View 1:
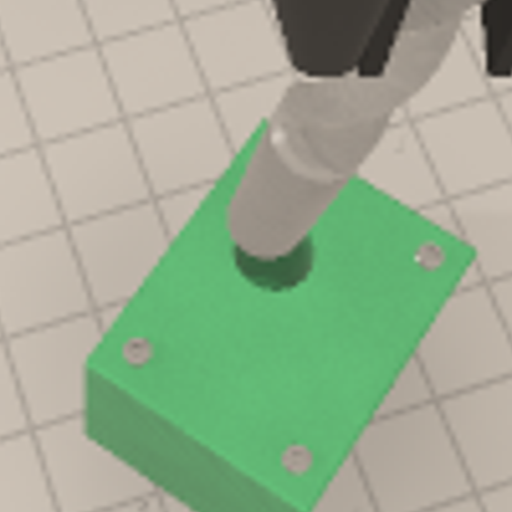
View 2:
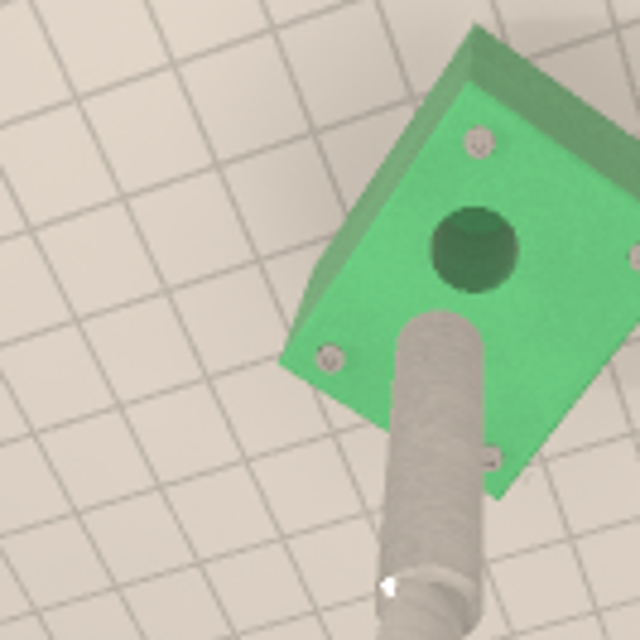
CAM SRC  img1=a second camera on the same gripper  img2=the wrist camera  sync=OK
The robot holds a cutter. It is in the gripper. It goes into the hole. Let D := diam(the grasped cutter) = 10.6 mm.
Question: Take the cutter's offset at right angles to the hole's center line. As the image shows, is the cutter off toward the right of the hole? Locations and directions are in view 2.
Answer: No
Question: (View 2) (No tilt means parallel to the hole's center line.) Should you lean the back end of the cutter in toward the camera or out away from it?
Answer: toward
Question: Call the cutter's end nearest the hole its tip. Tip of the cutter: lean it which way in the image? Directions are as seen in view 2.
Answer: Right
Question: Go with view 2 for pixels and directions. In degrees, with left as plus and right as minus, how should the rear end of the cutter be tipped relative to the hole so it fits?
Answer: +2°
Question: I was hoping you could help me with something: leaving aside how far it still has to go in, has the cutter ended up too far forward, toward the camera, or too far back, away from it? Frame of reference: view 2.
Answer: back
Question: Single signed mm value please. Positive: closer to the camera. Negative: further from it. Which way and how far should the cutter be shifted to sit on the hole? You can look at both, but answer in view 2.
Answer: 5
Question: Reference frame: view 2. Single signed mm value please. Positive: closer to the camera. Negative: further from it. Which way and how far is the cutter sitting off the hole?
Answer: -5
